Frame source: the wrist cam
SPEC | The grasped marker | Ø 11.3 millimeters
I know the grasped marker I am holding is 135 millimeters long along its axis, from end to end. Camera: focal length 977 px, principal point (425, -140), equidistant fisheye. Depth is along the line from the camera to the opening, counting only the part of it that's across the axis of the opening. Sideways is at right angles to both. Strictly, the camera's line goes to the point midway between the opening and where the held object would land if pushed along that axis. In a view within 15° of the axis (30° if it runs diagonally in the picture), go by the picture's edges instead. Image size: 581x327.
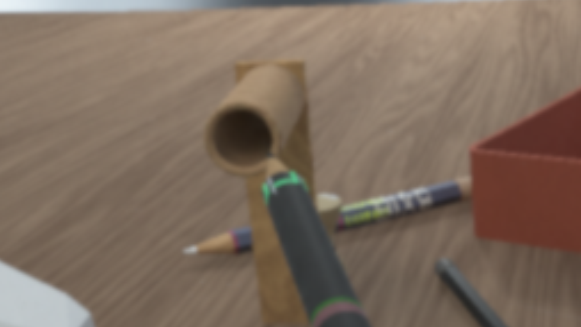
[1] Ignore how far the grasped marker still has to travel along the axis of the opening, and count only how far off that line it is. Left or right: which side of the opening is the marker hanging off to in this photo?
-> right
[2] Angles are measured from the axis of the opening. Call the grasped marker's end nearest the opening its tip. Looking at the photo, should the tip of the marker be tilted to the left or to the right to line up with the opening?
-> To the right.
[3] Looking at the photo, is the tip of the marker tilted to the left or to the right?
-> To the left.
